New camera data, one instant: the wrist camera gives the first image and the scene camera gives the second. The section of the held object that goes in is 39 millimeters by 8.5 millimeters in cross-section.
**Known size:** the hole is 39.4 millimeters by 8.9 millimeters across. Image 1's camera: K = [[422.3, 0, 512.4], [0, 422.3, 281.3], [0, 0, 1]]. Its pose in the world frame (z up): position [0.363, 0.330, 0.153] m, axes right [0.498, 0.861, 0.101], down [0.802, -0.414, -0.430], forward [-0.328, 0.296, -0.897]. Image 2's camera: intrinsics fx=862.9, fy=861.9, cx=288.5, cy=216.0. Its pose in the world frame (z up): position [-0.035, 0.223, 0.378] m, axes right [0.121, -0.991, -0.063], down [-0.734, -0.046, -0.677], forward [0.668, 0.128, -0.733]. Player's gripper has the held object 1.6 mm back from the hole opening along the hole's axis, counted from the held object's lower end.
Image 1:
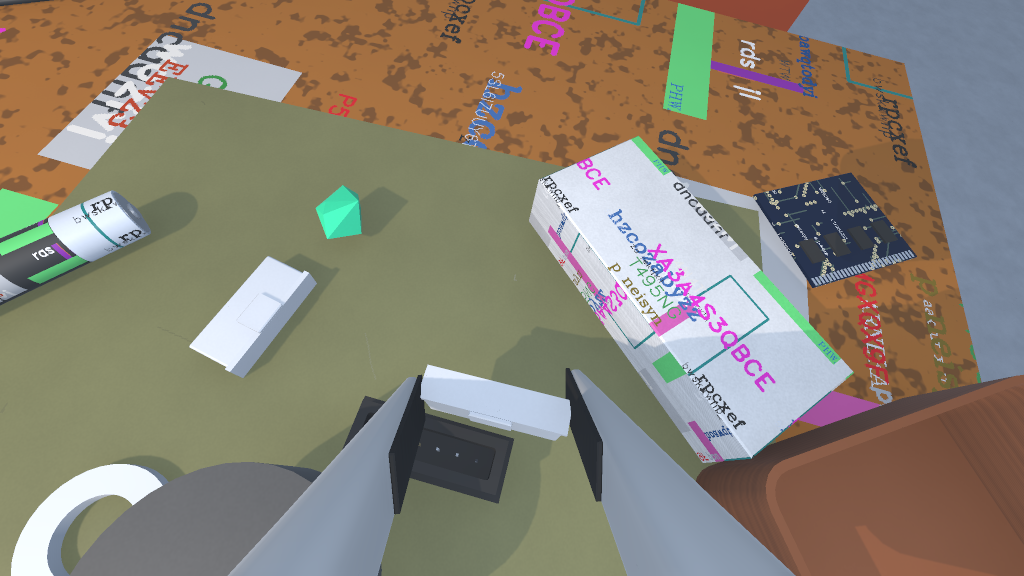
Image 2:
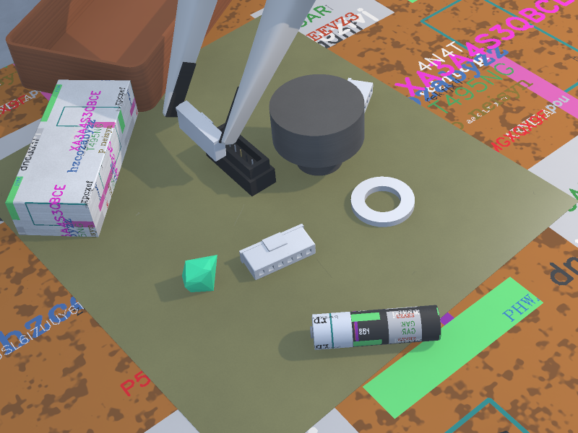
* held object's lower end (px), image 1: (495, 410)
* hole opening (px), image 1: (427, 445)
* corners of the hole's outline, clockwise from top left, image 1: (368, 411), (496, 448), (488, 481), (356, 442)
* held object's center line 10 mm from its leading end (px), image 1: (495, 404)
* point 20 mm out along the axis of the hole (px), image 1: (420, 439)
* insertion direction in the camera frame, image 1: [-0.10, 0.43, 0.90]
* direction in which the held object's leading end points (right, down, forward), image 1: [-0.03, 0.45, 0.89]
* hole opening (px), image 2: (237, 145)
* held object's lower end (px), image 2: (202, 141)
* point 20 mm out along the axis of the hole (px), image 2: (233, 121)
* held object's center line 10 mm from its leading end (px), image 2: (201, 129)
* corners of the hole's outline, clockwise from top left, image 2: (213, 133), (224, 126), (262, 158), (250, 165)
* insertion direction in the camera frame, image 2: [0.06, 0.68, 0.73]
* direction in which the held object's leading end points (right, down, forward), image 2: [0.02, 0.64, 0.77]
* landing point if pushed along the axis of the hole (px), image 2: (202, 143)
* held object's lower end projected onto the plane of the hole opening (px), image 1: (495, 411)
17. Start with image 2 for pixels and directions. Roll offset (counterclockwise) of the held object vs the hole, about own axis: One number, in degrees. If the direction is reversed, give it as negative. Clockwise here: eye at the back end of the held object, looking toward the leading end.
1
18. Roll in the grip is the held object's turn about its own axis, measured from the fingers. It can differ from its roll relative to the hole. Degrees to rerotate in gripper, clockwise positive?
-17°
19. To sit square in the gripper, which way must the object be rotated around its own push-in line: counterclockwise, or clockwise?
It must be rotated counterclockwise, by 17 degrees.
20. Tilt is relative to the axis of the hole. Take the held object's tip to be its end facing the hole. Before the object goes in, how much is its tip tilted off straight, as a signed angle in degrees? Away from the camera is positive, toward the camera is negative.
+4°
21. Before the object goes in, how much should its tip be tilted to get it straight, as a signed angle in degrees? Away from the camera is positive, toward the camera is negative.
-4°
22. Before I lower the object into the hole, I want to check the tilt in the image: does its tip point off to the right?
No
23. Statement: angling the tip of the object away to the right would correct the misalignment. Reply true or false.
true
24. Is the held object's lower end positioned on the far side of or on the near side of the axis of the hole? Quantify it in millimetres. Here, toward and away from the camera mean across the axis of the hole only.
7 mm to the far side
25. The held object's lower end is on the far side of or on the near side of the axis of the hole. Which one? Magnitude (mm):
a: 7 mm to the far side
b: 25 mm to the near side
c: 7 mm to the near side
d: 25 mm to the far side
a
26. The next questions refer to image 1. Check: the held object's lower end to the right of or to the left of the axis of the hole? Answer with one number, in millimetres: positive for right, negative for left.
20
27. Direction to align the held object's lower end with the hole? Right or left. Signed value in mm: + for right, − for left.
-20
